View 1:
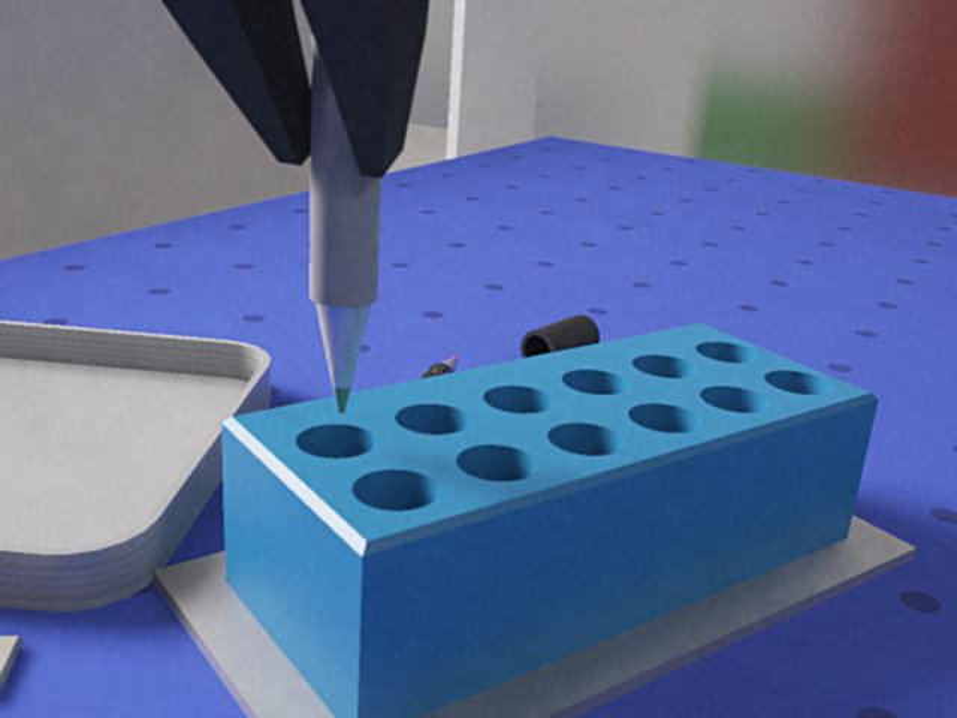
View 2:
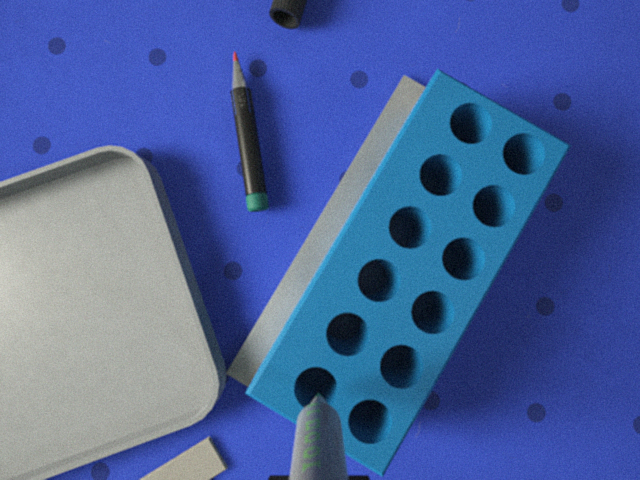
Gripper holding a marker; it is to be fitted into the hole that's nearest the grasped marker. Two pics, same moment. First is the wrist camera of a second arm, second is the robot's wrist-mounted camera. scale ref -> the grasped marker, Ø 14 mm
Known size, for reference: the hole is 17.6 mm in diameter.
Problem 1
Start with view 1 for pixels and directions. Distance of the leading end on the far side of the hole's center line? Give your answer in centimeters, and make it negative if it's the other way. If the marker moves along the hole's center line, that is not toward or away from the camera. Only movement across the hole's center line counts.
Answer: -0.1
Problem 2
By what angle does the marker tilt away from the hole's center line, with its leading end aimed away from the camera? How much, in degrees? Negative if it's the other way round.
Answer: 0
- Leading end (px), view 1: (341, 412)
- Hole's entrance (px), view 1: (336, 440)
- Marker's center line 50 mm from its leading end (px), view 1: (346, 182)
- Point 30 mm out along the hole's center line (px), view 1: (338, 310)
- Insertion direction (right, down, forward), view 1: [-0.07, 0.93, 0.36]
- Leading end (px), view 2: (319, 395)
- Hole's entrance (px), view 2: (315, 388)
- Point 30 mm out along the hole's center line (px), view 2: (315, 420)
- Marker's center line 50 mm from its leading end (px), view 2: (319, 465)
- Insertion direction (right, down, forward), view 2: [0.00, 0.05, 1.00]
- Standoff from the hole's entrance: 0.7 cm
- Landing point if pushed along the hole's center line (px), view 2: (319, 389)
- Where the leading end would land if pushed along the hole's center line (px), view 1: (341, 442)
